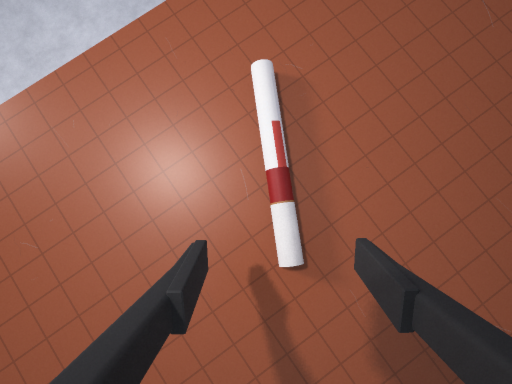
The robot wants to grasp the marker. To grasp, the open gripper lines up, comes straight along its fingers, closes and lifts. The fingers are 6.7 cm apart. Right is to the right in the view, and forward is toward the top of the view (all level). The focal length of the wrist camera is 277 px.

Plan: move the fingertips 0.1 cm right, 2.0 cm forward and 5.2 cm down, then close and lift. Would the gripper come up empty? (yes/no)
no

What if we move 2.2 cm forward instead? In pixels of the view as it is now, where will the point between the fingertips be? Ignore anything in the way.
[280, 206]

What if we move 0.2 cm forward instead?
[280, 249]

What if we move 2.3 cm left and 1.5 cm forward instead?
[230, 222]

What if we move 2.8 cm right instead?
[341, 254]

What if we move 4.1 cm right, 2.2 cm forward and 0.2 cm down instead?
[365, 206]

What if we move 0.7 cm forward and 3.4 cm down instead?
[276, 236]

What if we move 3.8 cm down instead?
[275, 248]

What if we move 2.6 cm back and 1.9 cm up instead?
[285, 329]
